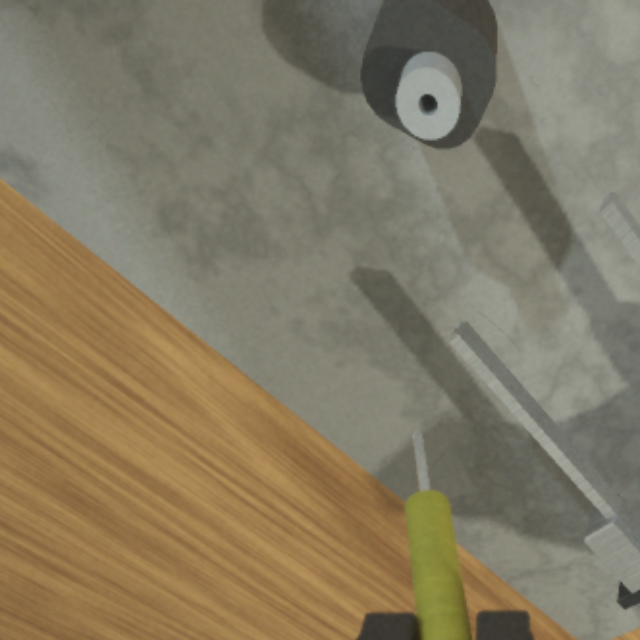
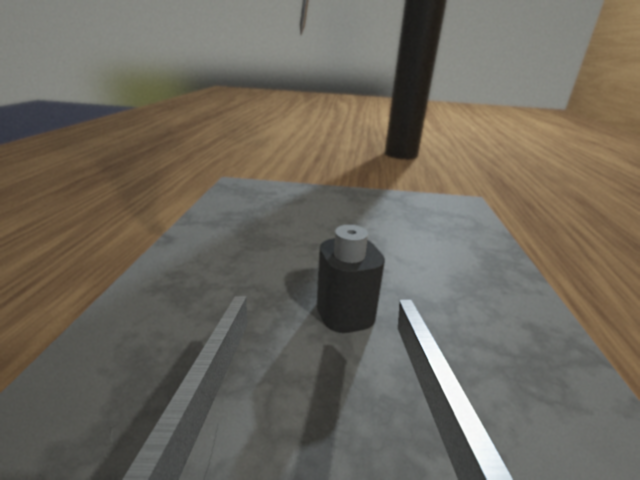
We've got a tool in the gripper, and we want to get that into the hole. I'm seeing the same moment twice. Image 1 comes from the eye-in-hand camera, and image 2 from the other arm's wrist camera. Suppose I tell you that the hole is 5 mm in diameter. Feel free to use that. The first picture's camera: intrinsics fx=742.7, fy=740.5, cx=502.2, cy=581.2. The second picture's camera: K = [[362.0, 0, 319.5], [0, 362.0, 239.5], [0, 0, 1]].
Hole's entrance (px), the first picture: x=428, y=104
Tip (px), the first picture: x=416, y=428
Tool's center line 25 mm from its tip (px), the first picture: x=426, y=502
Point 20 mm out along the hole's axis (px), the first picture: x=422, y=133
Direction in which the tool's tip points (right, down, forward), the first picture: [-0.16, -0.73, 0.66]
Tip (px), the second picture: x=300, y=36
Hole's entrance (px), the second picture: x=351, y=232
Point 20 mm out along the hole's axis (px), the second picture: x=355, y=195
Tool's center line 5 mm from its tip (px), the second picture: x=303, y=18
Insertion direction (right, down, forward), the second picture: [-0.05, 0.87, 0.49]
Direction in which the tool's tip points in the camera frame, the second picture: [-0.18, 0.81, 0.55]
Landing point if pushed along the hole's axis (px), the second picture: x=297, y=257
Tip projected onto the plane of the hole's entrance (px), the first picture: x=437, y=247
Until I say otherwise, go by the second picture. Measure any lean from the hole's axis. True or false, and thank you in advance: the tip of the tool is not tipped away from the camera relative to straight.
False
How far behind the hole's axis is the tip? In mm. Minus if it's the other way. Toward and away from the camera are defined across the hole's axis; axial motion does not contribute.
-28
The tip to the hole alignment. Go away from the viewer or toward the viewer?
Away
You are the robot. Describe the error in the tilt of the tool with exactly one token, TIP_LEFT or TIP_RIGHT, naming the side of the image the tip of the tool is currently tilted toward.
TIP_LEFT
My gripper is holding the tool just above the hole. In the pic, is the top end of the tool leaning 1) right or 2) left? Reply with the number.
1
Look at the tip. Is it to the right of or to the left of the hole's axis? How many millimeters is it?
25 mm left
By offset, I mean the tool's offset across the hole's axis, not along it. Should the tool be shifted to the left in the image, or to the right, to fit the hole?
It should be shifted to the right.
